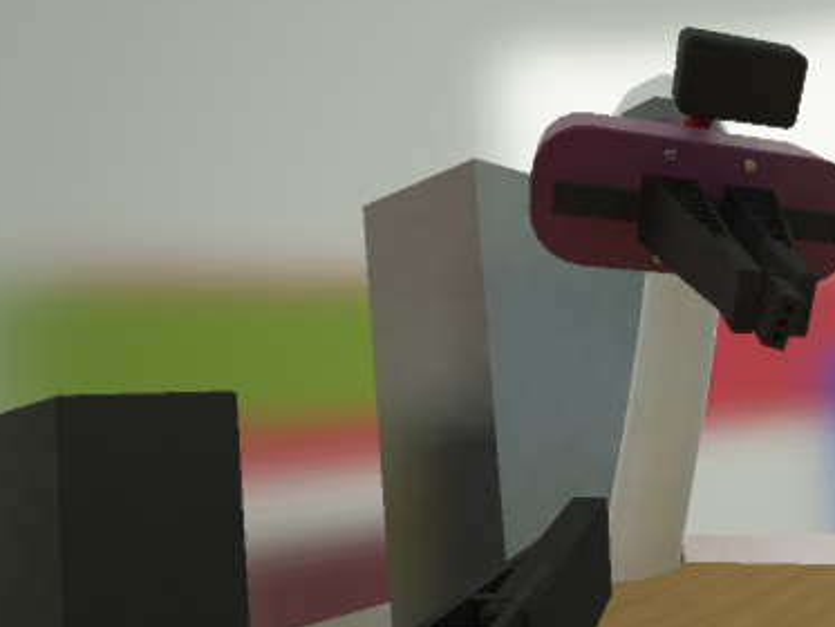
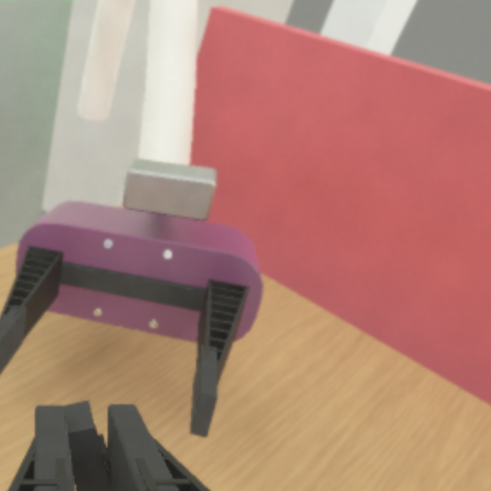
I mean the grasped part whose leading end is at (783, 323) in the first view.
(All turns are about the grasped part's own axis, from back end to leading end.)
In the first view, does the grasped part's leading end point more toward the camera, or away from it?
toward
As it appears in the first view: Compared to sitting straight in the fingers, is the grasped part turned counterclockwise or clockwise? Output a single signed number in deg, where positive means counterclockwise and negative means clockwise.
-13
